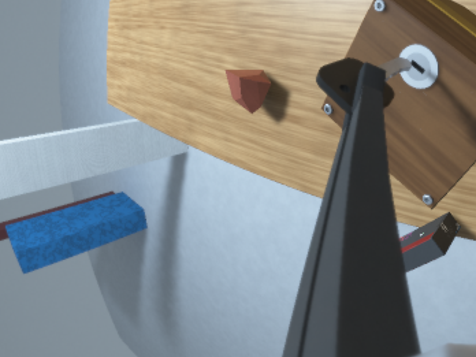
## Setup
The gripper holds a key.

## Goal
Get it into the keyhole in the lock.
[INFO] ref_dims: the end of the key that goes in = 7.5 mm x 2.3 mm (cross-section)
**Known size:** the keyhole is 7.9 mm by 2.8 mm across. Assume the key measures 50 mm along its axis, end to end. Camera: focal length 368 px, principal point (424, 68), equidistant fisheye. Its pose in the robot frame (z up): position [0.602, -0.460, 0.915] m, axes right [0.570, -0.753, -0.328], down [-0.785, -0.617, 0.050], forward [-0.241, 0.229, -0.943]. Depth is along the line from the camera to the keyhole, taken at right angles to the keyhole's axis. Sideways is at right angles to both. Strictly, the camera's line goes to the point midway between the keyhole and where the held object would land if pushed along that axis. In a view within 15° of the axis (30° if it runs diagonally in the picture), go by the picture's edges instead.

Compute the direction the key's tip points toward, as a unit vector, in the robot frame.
[0.24, 0.00, -0.97]
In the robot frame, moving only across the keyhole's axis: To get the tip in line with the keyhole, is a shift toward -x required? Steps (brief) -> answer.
Move toward the bottom of the picture ≈ 3.6 mm, along [-0.47, -0.87, -0.12]
Move away from the viewer ≈ 1.5 mm, along [-0.85, 0.49, -0.21]
x: 3.6 × -0.47 + 1.5 × -0.85 = -3.0 mm
Answer: Yes
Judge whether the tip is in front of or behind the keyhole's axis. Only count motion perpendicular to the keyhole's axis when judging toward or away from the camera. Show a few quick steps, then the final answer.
Tip at (407, 62), keyhole at (417, 66)
Gap along the axis ≈ 8.3 mm
Pushed straight in, it lands at (416, 58)
Its miss has a component of 2.8 px toward the viewer
Scale that way ≈ 1.86 px/mm
Offset = 2.8 / 1.86 = 1.5 mm
Answer: In front
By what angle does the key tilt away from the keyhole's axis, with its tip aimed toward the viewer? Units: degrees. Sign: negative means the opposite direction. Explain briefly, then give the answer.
Tip at (407, 62)
30 mm back along its center line: (368, 80)
If it were straight, that would be at (368, 80)
The difference has a component of 0.0 px away from the viewer
At about 2.07 px/mm, that's 0.0 / 2.07 = 0.0 mm
Its rear end leans asin(0.0 / 30) = 0° that way
Answer: 0
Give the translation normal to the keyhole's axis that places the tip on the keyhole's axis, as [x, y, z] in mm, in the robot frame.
[-3.0, -2.4, -0.7]
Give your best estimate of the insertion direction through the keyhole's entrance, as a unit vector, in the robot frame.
[0.24, 0.00, -0.97]
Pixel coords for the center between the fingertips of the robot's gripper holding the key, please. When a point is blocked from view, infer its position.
(368, 80)
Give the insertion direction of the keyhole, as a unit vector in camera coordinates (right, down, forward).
[0.45, -0.24, 0.86]
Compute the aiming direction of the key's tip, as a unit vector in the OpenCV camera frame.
[0.45, -0.24, 0.86]
